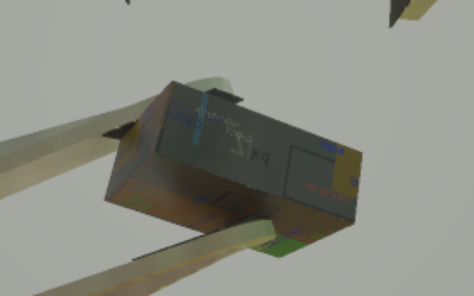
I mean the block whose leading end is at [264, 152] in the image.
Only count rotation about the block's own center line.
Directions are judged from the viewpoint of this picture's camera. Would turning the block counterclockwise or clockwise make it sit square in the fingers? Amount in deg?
counterclockwise, 28.8°

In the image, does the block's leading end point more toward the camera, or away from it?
toward

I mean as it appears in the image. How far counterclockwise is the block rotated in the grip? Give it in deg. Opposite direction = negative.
-28.8

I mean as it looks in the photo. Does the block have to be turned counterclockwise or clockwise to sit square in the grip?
counterclockwise

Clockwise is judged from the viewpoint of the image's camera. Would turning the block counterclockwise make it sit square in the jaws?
yes
